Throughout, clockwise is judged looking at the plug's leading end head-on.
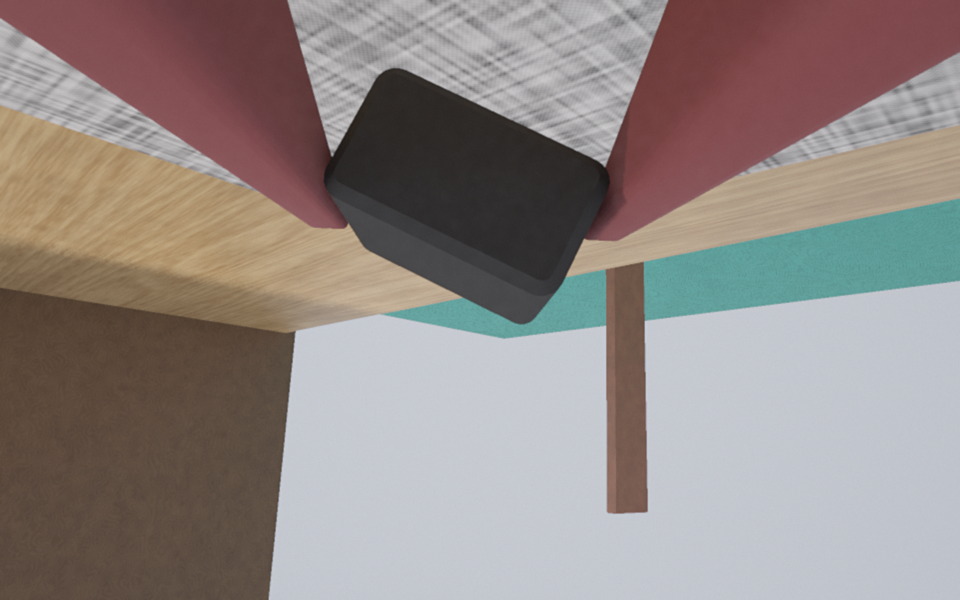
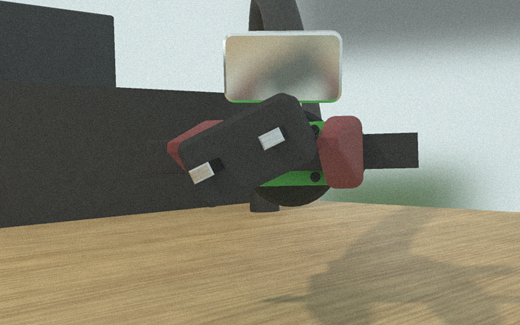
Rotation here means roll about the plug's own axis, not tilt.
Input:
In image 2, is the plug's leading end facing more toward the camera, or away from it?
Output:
Toward

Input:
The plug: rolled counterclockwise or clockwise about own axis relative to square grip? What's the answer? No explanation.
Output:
Counterclockwise

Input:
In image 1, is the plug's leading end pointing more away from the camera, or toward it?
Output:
Away

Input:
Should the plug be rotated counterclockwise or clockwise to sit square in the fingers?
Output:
Clockwise
